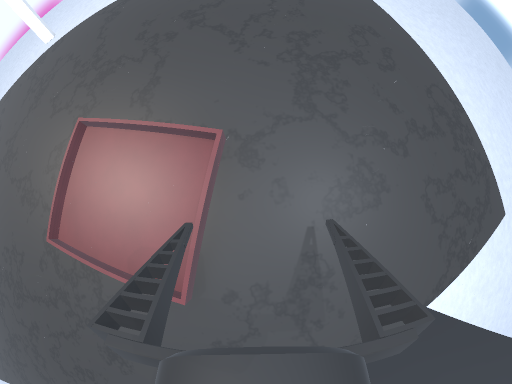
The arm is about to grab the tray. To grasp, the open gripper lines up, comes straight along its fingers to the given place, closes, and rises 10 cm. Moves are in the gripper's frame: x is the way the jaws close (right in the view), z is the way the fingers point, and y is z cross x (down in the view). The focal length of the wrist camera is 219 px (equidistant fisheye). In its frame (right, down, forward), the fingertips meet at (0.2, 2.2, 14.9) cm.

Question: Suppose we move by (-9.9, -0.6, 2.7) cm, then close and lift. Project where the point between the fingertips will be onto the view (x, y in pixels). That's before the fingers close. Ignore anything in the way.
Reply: (142, 198)

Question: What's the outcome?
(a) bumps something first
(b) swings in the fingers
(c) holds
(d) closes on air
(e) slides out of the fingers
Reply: a

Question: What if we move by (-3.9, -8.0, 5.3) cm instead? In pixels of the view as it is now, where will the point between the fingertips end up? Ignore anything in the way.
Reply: (206, 98)

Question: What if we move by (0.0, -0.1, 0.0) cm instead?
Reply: (259, 222)

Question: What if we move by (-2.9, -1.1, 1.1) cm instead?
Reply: (217, 203)

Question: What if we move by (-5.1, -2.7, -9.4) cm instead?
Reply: (113, 325)

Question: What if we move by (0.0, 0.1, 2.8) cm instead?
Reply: (258, 203)

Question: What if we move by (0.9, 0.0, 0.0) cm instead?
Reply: (271, 223)
